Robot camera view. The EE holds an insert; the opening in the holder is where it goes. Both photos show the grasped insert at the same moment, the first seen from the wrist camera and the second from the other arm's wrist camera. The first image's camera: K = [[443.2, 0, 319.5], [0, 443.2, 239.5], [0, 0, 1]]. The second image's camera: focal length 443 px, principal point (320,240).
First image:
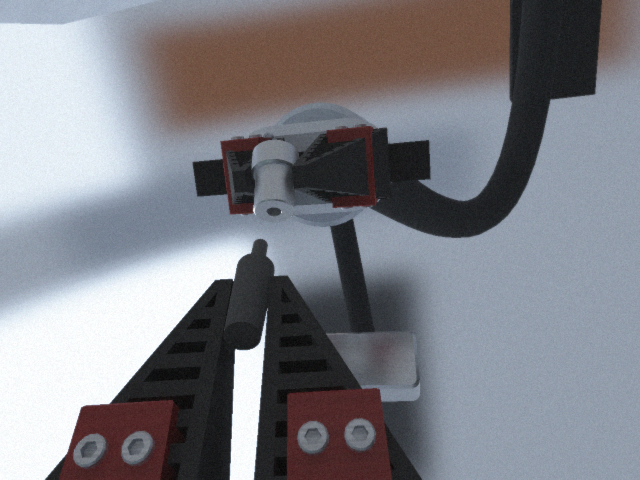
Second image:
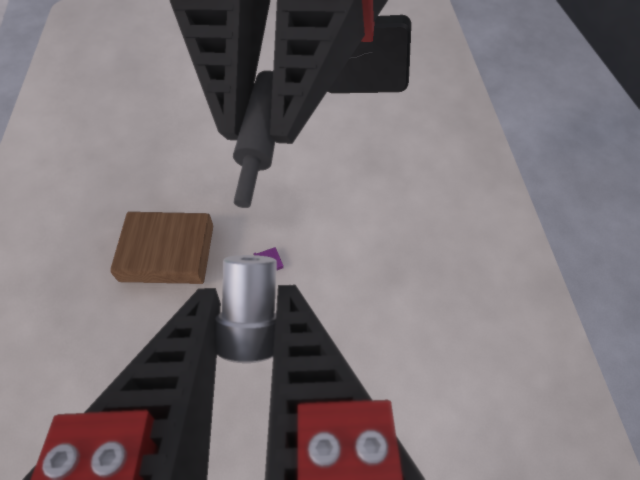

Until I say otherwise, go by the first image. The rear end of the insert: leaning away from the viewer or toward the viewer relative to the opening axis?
toward

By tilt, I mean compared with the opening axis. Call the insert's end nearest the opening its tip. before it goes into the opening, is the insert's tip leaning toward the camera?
no

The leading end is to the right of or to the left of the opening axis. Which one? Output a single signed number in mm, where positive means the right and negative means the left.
-3.8

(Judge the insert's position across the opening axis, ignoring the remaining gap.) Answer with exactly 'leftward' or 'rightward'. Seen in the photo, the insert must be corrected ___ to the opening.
rightward

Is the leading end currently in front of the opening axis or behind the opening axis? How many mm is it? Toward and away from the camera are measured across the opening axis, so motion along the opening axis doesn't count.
in front, 1.9 mm

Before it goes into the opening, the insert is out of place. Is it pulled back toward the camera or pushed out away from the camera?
Pulled back

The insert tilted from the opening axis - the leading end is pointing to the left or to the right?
right
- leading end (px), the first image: (260,244)
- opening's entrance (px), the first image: (274,211)
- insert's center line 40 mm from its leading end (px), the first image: (242,334)
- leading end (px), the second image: (241,204)
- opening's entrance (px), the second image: (250,259)
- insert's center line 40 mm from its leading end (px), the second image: (270,82)
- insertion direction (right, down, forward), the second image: [-0.05, 0.99, 0.11]
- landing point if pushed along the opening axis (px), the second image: (240,256)
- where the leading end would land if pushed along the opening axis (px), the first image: (262,207)

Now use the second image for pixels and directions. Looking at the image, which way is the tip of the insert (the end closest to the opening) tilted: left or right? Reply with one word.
left

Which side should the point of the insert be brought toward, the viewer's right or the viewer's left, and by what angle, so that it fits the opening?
The viewer's right, 10°
